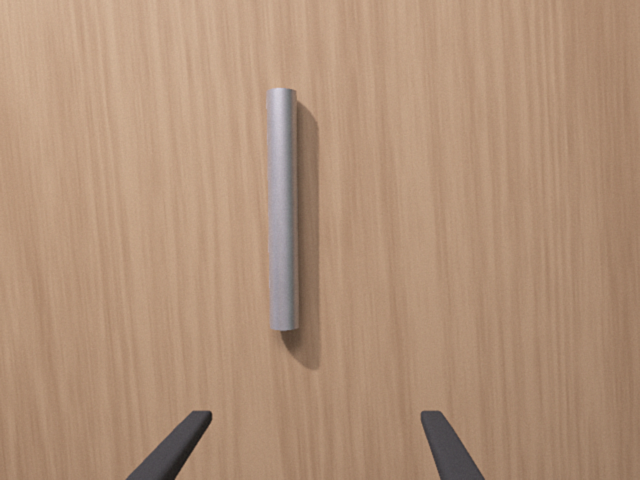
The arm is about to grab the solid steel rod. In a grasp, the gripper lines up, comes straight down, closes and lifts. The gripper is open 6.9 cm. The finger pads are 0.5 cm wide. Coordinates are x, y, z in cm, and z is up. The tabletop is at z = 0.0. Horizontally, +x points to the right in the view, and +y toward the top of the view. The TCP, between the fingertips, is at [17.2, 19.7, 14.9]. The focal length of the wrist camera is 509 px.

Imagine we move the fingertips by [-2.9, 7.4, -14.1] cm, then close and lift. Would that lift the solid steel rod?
Yes
